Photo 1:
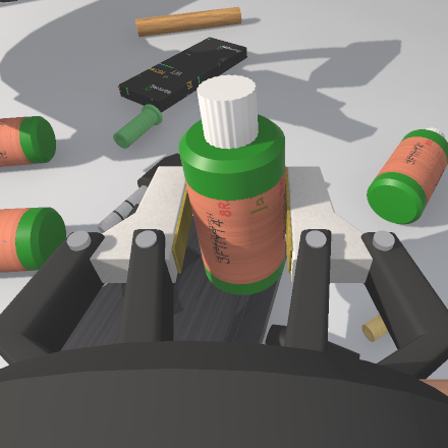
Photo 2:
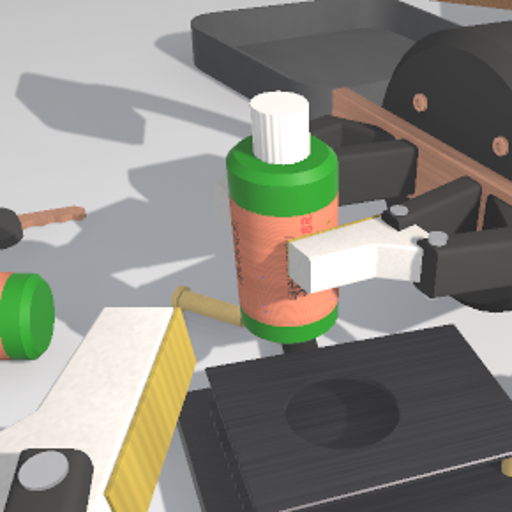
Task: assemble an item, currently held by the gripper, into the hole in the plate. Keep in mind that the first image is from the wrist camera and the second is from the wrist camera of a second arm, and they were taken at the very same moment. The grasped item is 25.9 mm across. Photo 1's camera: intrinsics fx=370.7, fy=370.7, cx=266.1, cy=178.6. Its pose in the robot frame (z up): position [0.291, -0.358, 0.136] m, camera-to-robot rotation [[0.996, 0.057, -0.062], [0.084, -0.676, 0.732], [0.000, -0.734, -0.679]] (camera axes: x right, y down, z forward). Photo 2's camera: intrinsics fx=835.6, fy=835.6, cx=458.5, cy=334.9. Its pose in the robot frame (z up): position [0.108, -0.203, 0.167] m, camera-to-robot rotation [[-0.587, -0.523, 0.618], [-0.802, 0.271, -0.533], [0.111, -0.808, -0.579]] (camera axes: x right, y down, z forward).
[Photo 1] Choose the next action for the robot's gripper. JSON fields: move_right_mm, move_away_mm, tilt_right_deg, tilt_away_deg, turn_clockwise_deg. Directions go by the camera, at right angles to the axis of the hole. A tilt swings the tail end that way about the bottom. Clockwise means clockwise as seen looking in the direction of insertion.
{"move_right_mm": -26.8, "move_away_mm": 10.1, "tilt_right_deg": 1, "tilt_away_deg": -4, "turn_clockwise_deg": 0}
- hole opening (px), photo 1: x=165, y=277
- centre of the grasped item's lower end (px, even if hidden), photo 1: x=245, y=263
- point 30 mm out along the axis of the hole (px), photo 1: x=146, y=221
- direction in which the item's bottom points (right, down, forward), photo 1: [0.03, 0.77, 0.63]
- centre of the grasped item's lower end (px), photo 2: x=290, y=318
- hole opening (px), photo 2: x=343, y=409
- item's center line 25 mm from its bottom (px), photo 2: x=286, y=240
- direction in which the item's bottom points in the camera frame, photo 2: [-0.09, 0.77, 0.63]
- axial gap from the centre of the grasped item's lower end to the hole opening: 11.2 mm
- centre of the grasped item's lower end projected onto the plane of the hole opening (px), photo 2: x=290, y=351
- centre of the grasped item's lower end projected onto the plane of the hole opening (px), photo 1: x=246, y=282
